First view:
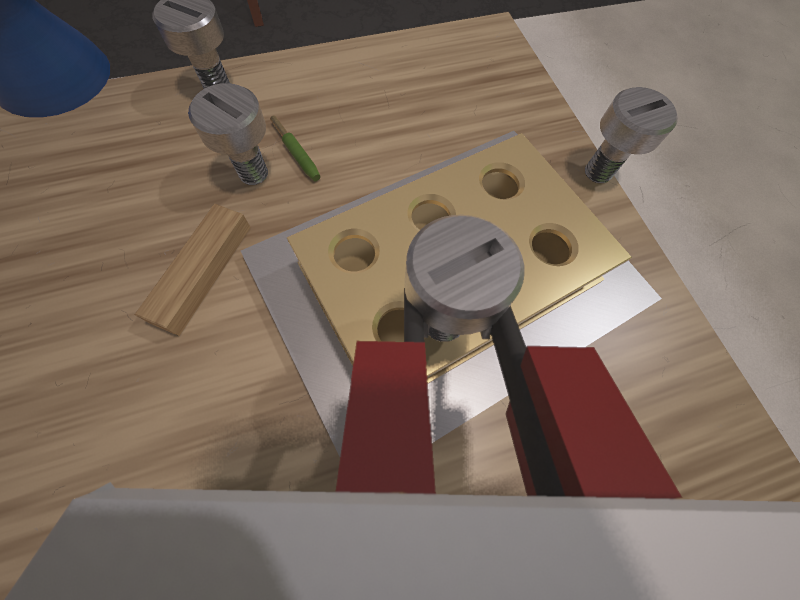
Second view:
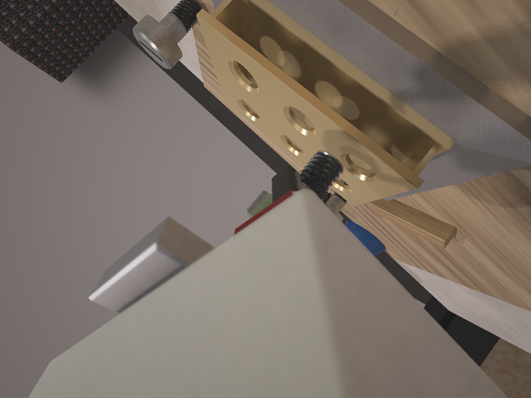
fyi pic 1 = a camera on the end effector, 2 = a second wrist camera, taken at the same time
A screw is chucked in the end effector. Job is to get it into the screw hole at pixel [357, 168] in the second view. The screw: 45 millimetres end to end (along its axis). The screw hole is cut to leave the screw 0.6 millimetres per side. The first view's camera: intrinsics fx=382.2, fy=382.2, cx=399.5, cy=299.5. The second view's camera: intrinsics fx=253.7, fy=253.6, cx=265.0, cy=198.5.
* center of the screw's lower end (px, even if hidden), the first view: (443, 321)
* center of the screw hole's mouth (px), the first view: (399, 326)
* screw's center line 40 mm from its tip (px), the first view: (463, 269)
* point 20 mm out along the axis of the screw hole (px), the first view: (402, 308)
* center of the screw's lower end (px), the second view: (330, 160)
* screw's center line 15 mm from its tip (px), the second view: (310, 185)
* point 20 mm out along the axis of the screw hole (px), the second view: (332, 198)
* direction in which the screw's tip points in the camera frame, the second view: [0.65, -0.76, 0.06]
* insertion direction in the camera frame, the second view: [0.65, -0.76, 0.09]
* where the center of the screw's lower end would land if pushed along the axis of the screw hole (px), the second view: (342, 146)
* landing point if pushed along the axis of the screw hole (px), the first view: (439, 329)
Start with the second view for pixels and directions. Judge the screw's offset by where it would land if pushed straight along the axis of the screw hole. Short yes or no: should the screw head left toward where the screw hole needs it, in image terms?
No
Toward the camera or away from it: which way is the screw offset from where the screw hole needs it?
Toward
